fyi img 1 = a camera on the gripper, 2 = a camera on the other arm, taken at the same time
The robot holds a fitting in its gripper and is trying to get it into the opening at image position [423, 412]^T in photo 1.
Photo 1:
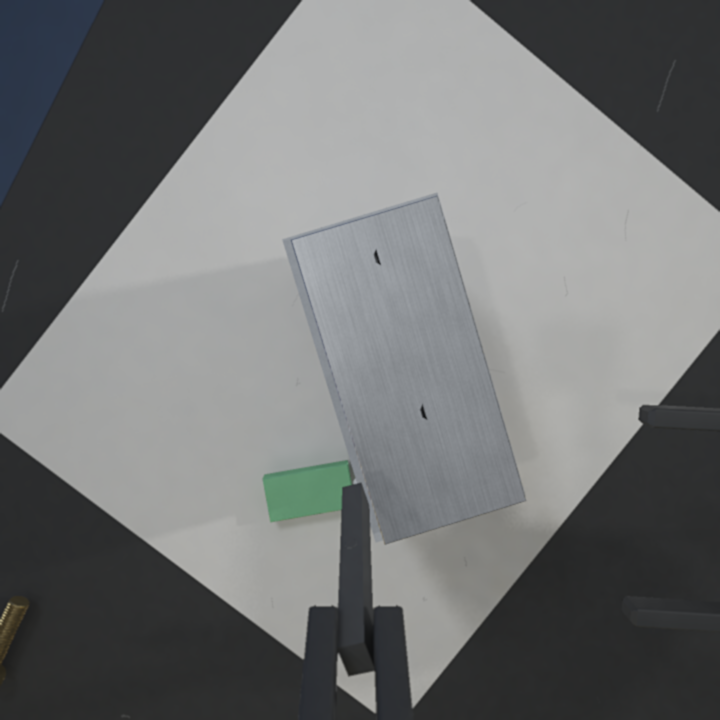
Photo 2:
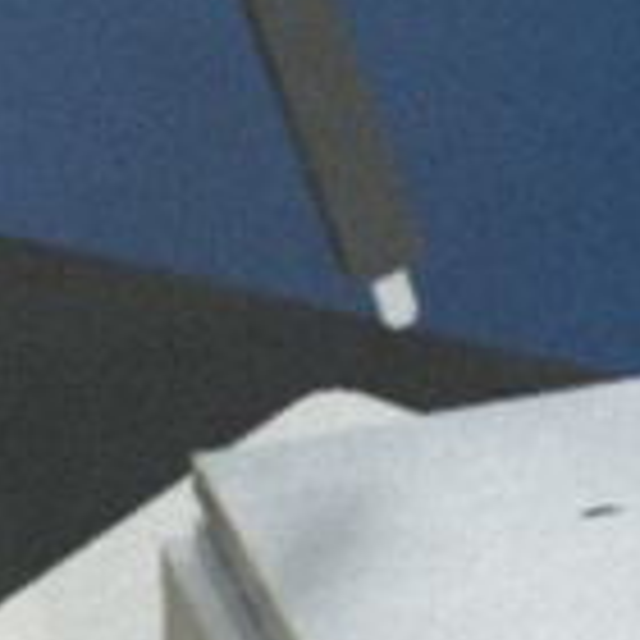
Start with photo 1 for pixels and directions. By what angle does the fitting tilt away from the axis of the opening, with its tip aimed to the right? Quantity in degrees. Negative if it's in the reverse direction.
2

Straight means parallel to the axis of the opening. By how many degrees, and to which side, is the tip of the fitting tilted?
2° to the right

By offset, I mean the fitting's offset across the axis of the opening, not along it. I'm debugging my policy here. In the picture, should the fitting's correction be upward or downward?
Upward

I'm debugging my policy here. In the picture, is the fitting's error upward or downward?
Downward

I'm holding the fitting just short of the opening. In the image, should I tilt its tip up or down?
Down

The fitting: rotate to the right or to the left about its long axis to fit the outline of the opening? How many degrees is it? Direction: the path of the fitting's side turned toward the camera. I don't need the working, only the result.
0°

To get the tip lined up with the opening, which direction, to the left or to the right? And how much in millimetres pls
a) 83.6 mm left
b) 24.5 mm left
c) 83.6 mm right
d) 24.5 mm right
d
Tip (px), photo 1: [355, 481]
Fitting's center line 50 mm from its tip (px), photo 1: [355, 593]
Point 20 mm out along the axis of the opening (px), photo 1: [432, 421]
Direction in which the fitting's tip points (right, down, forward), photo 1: [0.00, -0.39, 0.92]
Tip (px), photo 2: [403, 323]
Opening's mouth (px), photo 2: [599, 511]
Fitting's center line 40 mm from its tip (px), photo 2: [301, 37]
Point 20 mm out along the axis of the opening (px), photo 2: [615, 363]
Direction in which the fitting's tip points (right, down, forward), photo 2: [0.32, 0.85, 0.41]
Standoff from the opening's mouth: 12.5 mm
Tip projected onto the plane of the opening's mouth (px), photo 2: [399, 408]
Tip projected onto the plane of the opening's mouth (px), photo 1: [354, 472]
